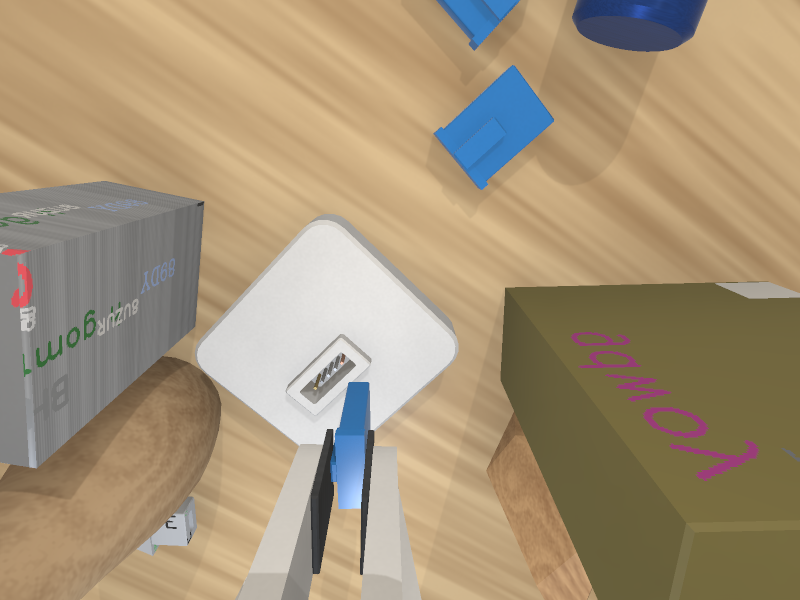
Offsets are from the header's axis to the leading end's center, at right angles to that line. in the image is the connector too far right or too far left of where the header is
too far right

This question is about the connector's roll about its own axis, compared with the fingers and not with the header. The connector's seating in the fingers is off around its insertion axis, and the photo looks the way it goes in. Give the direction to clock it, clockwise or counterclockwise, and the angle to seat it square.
clockwise, 2°

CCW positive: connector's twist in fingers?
+2°

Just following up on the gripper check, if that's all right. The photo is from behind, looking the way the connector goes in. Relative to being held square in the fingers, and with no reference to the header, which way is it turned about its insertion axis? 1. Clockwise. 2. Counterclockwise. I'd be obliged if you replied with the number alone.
2

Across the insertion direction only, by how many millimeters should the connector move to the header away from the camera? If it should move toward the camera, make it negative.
-3 mm

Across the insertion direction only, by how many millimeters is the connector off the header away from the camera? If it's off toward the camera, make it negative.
+3 mm

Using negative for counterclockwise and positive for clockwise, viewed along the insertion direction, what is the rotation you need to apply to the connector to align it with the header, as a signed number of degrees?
+45°

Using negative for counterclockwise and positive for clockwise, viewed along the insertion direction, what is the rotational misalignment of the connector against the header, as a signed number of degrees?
-45°

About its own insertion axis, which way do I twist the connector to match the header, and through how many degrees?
Clockwise, through 45 degrees.
